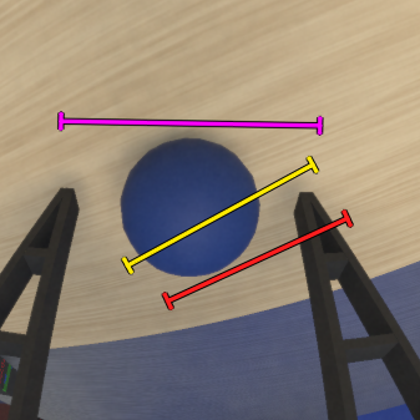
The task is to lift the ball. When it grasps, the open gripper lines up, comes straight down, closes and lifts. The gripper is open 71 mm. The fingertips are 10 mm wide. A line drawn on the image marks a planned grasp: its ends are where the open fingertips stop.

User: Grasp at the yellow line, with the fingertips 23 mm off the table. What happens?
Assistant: It's held firmly, and lifts cleanly.
